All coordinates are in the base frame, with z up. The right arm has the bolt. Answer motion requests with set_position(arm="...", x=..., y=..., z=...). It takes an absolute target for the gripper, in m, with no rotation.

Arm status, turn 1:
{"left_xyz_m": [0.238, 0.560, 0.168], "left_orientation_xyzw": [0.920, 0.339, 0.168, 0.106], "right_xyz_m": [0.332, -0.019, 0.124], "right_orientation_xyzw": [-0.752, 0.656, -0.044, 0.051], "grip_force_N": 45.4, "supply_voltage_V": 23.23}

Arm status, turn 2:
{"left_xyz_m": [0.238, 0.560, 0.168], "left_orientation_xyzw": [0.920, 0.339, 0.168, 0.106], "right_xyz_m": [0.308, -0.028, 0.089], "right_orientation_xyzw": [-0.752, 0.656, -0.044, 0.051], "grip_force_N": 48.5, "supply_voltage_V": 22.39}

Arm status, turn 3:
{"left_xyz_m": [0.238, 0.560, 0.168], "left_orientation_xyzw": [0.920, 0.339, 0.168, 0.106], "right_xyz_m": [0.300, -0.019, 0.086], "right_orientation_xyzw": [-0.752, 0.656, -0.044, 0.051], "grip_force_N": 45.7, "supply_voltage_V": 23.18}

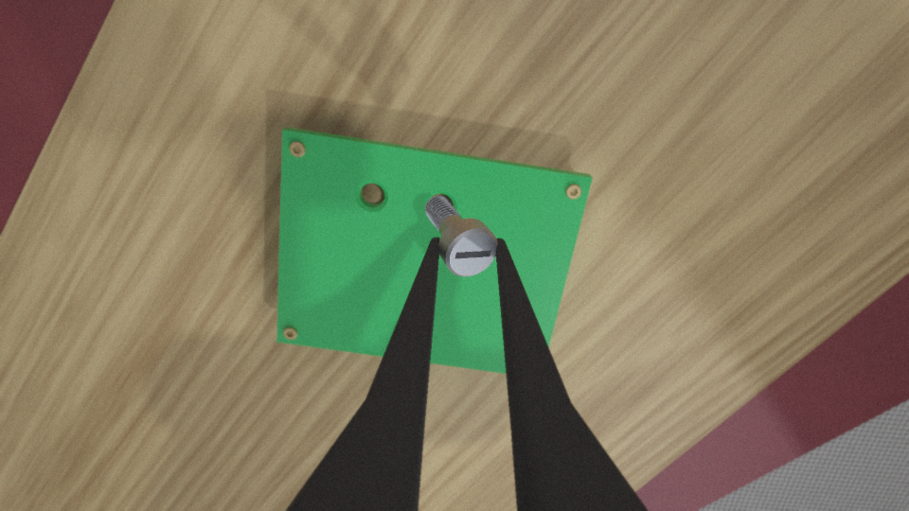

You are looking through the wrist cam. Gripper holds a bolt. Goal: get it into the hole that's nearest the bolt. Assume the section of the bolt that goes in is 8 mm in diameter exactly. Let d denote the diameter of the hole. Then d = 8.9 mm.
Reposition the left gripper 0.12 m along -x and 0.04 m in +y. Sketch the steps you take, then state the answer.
Now at [0.238, 0.560, 0.168]
Move by [-0.120, 0.040, 0.000]
x: 0.238 - 0.120 = 0.118
y: 0.560 + 0.040 = 0.600
z: 0.168 + 0.000 = 0.168
Answer: set_position(arm="left", x=0.118, y=0.600, z=0.168)
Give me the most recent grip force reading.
45.7 N
